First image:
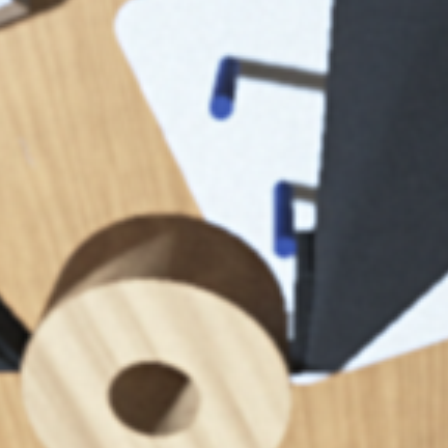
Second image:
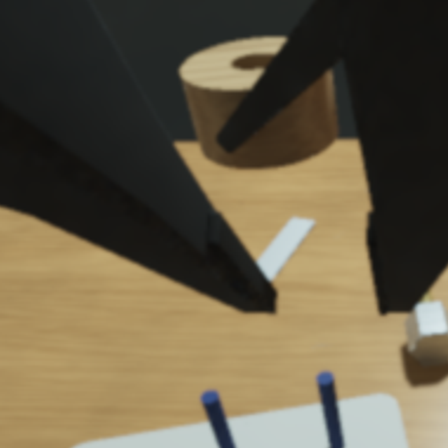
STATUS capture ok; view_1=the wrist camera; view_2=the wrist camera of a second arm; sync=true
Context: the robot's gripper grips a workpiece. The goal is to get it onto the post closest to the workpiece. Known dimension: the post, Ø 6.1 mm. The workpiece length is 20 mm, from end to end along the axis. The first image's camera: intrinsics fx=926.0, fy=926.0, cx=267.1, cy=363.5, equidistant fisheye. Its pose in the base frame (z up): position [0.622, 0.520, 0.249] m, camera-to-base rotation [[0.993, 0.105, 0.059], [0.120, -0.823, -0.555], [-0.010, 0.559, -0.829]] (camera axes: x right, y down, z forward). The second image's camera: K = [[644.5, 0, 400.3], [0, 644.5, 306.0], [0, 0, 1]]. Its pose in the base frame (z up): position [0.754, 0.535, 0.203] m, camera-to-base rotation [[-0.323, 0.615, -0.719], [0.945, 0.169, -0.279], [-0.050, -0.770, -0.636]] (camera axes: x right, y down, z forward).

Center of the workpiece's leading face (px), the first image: (169, 321)
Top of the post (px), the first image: (221, 108)
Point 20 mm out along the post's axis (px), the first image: (215, 138)
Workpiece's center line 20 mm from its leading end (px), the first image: (154, 399)
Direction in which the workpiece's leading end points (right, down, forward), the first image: [0.01, -0.56, 0.83]
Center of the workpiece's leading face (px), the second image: (270, 138)
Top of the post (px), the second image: (325, 377)
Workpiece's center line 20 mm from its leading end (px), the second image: (255, 61)
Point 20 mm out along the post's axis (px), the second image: (317, 334)
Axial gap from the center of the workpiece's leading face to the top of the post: 86.2 mm
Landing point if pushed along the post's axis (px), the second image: (314, 369)
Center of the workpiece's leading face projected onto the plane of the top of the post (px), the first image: (207, 128)
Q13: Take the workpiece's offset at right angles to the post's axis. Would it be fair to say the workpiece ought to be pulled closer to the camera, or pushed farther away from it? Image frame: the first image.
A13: pulled
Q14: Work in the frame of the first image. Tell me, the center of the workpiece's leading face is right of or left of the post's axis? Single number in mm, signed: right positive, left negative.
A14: -2.2
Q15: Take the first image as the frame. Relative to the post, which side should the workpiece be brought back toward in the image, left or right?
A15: Right
